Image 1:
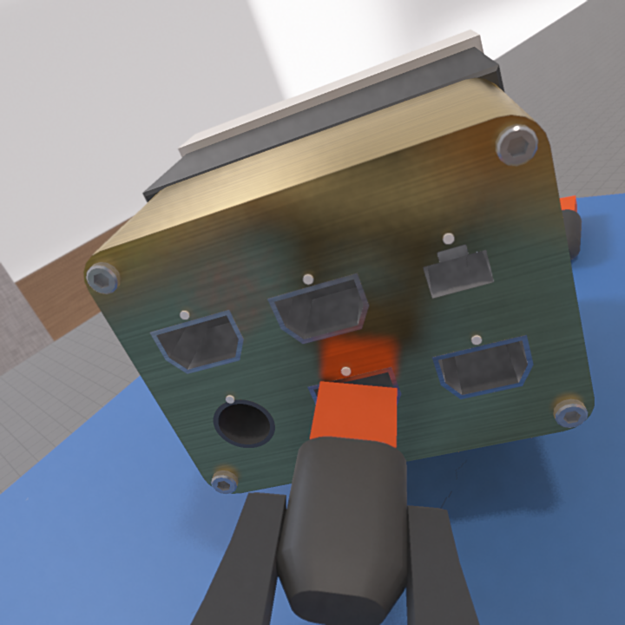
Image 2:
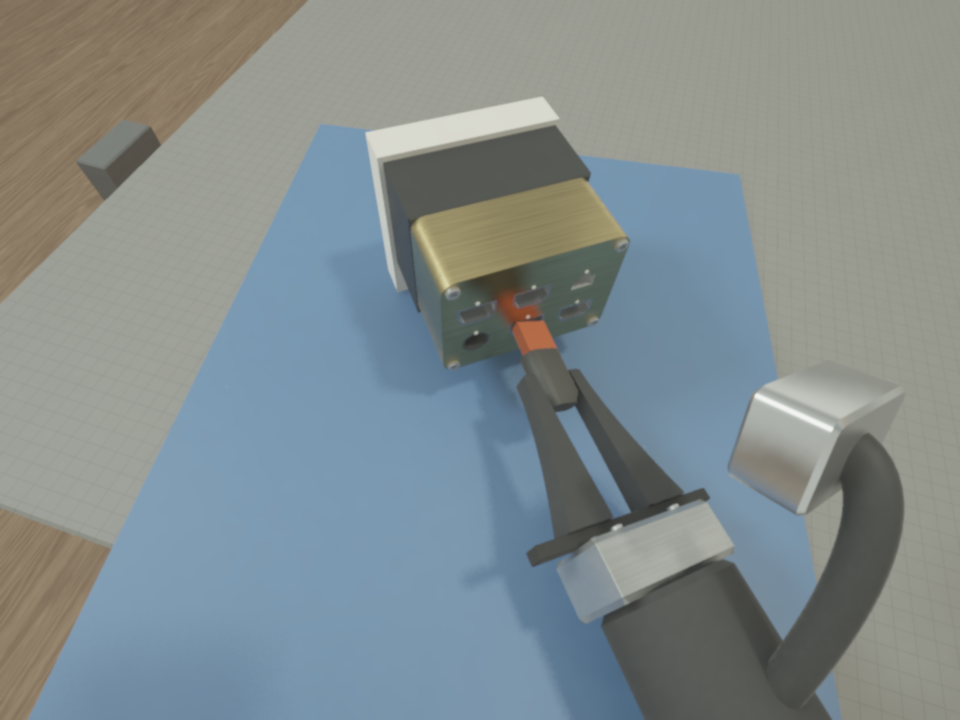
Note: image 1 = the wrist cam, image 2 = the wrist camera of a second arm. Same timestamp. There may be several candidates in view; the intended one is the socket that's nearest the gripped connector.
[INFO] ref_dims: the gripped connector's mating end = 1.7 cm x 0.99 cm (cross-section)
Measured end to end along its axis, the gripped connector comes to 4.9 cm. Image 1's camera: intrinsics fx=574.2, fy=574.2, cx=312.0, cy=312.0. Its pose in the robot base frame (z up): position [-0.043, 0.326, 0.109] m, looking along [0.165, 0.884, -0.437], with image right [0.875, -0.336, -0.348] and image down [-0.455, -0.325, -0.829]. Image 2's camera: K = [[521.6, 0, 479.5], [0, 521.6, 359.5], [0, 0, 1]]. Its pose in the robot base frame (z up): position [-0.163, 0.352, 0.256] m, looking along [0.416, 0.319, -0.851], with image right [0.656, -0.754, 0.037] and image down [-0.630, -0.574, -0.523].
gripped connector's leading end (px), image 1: (357, 400)
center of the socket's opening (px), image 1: (357, 398)
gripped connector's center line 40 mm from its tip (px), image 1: (342, 560)
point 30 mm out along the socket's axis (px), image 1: (351, 502)
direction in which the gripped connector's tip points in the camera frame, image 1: [0.13, -0.54, 0.83]
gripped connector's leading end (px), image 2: (526, 326)
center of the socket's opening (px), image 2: (526, 325)
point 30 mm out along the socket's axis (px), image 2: (550, 371)
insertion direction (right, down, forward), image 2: [-0.37, -0.80, 0.47]
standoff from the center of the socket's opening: 0.5 mm
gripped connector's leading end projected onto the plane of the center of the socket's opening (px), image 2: (525, 326)
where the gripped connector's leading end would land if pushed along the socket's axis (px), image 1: (357, 399)
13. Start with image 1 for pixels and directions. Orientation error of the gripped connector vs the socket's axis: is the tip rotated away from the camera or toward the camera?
toward
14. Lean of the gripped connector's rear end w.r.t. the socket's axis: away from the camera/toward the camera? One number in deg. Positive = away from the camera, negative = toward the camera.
+3
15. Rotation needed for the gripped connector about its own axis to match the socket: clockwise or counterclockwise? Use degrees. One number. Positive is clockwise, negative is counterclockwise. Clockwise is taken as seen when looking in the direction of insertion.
-21
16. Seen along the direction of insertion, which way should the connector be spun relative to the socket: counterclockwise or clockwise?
It should be spun counterclockwise.
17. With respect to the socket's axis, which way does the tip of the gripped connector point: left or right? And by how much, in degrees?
right, 1 degree
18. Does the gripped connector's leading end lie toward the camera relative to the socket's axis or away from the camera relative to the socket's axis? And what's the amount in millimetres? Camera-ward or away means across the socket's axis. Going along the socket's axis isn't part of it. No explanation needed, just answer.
away, 0.2 mm
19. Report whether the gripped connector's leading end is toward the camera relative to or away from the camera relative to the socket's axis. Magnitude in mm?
away, 0.2 mm
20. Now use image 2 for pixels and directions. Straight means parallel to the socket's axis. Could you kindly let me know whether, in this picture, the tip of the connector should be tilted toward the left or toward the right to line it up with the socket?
The tip should be tilted toward the left.
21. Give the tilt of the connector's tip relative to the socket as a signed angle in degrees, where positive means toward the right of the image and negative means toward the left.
+3°
